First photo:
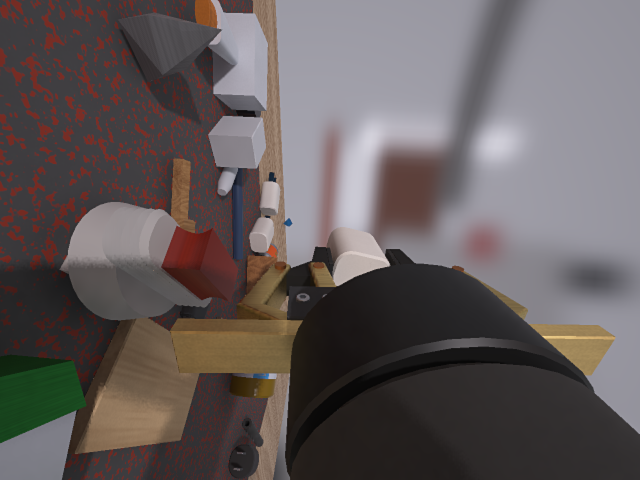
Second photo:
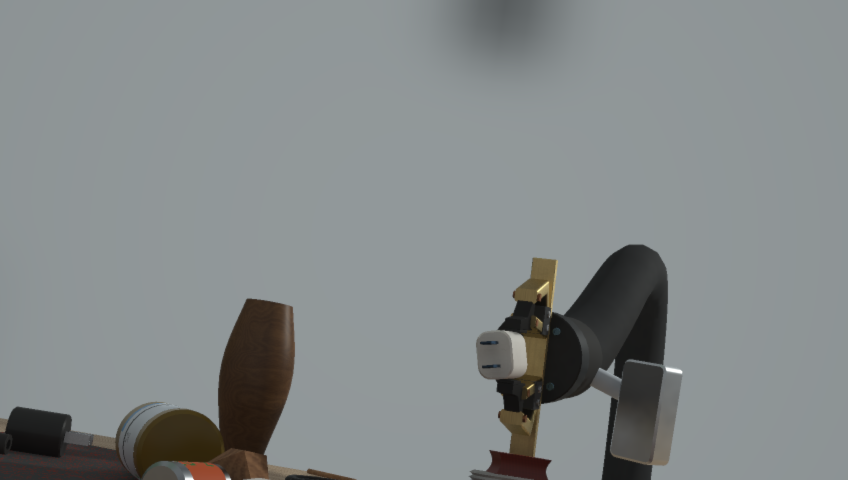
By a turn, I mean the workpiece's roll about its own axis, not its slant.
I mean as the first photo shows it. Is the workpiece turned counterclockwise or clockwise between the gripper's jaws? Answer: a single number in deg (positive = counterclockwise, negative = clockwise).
-12.4
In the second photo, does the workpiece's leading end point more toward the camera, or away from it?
toward
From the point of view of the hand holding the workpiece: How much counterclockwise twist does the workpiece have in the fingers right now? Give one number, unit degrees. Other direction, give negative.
-12.4
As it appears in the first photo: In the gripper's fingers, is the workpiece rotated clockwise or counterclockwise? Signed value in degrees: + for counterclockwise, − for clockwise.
-12.4
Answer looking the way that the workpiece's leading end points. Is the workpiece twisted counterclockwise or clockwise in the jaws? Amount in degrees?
clockwise, 12.4°
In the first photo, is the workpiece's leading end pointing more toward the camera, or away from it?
away
